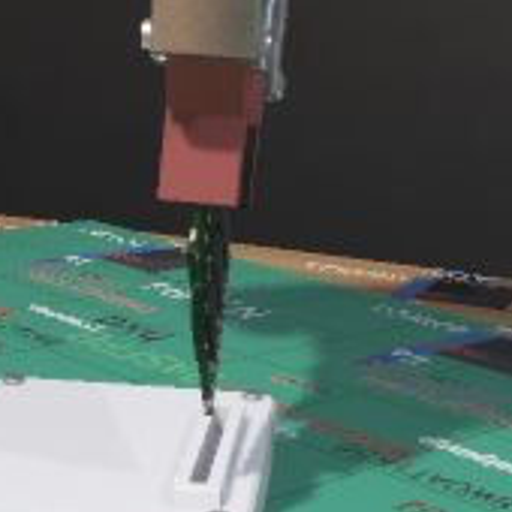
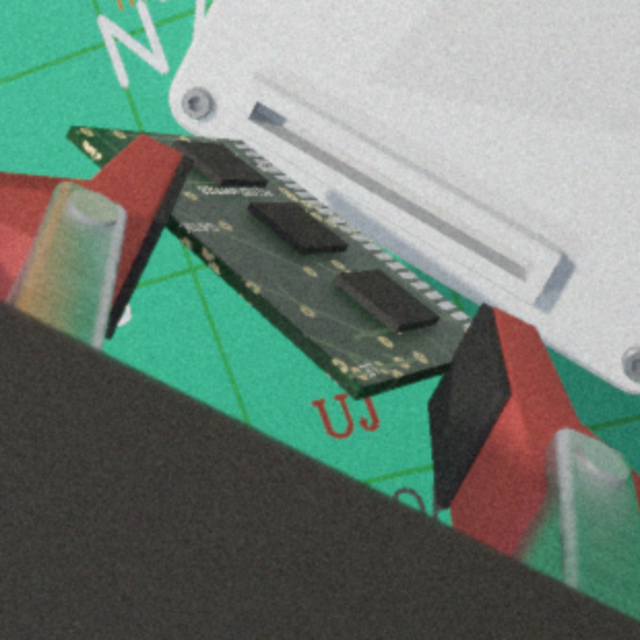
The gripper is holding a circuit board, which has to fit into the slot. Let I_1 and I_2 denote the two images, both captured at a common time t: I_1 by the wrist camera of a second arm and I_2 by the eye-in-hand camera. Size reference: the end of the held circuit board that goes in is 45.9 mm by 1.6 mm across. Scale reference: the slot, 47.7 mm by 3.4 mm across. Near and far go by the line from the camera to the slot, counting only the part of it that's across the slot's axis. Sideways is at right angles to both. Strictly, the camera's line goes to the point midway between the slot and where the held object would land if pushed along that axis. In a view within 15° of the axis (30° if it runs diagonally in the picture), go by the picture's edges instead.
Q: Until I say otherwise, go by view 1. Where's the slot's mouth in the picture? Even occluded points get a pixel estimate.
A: [211, 441]

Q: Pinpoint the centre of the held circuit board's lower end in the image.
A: [217, 334]

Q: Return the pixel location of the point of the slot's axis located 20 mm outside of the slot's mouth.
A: [215, 342]

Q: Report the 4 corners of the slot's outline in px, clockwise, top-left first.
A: [215, 405], [231, 406], [206, 483], [188, 482]

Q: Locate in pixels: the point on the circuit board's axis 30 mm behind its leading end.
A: [206, 204]

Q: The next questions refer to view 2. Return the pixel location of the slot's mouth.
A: [387, 189]

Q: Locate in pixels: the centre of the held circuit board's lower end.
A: [359, 237]

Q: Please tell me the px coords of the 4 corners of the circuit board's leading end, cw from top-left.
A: [244, 141], [504, 343], [498, 355], [239, 150]

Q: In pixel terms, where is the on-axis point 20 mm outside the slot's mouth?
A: [369, 233]

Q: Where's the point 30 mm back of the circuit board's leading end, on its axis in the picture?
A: [228, 244]

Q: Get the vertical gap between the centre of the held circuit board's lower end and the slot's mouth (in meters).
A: 0.022 m

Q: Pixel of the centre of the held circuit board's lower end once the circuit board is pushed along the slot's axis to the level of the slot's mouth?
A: [379, 188]

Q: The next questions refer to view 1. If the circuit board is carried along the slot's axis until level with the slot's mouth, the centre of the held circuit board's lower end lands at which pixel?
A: [213, 443]

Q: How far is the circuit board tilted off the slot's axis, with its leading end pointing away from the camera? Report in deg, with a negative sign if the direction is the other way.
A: 25

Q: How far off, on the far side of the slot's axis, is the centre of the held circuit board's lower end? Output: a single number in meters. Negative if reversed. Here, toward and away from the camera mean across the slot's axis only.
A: -0.001

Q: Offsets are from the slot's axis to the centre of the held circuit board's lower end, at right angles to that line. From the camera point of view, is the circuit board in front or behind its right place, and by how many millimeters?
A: In front, 1 mm

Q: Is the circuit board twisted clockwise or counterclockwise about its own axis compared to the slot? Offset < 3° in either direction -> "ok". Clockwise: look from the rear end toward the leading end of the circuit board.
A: ok

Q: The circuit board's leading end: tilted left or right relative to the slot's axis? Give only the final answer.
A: right

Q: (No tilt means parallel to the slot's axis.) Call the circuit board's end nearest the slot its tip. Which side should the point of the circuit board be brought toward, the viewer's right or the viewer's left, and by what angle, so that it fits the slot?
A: The viewer's left, 6°
